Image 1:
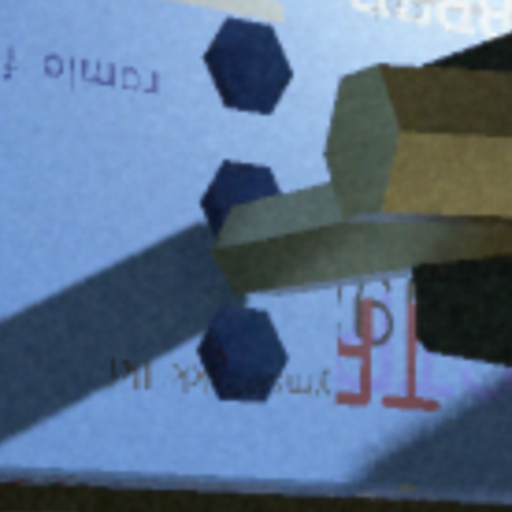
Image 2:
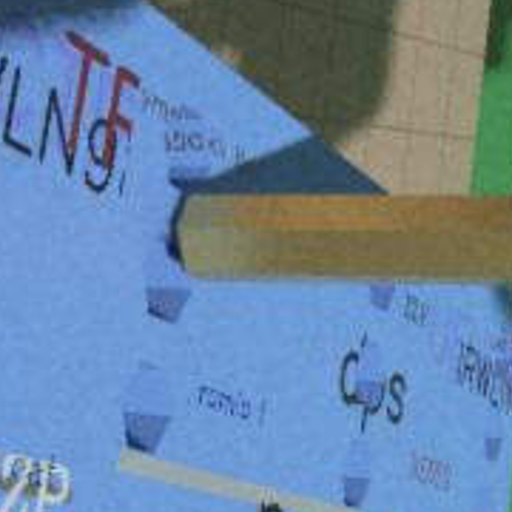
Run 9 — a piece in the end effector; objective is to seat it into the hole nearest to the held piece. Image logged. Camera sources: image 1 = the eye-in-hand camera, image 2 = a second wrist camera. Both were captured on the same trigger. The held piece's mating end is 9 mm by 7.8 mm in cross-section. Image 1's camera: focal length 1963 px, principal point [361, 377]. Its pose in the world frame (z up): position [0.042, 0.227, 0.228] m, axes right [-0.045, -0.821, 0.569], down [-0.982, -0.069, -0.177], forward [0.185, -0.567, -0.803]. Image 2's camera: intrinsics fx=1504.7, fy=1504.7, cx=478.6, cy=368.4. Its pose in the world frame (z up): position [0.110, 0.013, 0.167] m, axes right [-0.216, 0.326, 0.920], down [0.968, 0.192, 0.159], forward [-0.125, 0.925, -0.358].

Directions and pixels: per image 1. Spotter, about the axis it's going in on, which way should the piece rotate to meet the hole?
Clockwise

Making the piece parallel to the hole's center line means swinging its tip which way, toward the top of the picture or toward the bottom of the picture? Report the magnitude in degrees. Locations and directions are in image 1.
Down, 0.8°

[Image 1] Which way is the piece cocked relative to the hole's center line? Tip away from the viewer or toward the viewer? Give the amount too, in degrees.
Away, 8.4°

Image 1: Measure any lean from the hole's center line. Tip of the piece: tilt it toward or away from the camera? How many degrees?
Toward, 8.4°

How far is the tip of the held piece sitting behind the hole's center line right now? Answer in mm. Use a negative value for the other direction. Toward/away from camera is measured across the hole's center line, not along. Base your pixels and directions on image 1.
-1

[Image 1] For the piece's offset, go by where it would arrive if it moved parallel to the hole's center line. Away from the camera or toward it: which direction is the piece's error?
Toward the camera.
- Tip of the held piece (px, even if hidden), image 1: [254, 251]
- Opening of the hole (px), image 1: [245, 209]
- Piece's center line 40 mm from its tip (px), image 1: [487, 205]
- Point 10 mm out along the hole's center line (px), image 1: [307, 192]
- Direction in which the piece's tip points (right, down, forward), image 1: [-0.45, 0.02, 0.89]
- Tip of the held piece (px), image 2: [191, 238]
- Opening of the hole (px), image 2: [168, 277]
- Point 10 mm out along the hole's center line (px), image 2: [258, 281]
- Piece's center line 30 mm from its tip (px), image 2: [491, 240]
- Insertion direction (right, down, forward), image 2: [-0.94, -0.06, 0.34]
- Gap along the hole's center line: 2 mm
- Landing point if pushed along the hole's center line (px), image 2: [175, 237]
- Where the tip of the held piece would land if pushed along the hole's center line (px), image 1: [243, 254]

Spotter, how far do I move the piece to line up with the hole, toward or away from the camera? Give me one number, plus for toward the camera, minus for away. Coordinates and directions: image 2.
+1 mm
